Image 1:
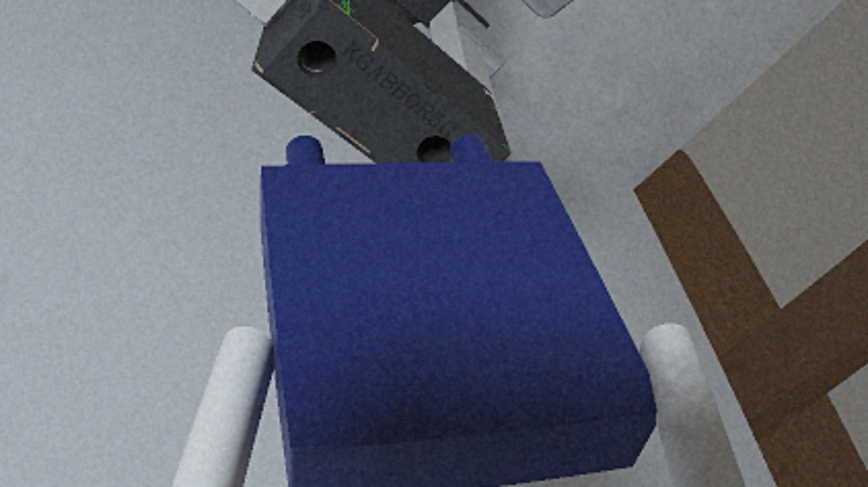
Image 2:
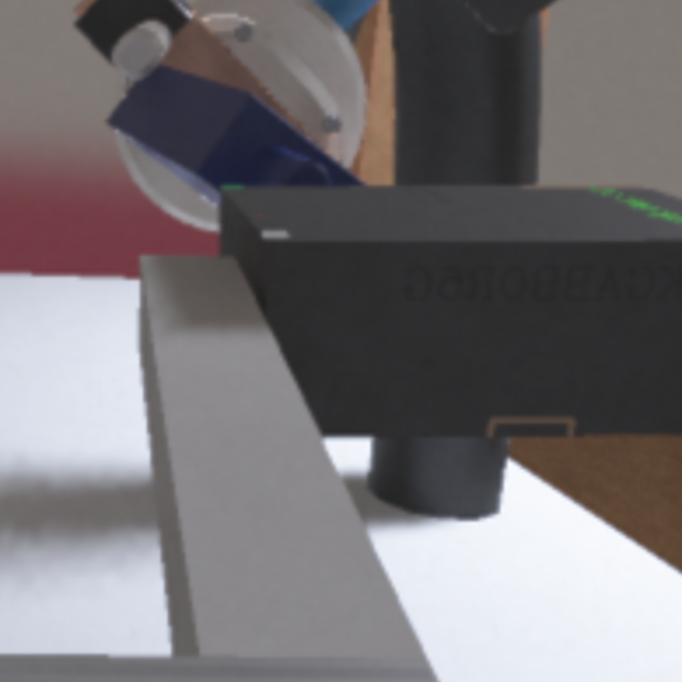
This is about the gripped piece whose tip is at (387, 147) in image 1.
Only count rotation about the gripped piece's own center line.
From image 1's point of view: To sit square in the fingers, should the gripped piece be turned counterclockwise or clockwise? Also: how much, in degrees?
counterclockwise, 9.5°
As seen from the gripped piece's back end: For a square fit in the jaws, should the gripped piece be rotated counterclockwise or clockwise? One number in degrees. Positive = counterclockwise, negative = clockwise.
9.5
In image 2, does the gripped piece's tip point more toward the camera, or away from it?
toward
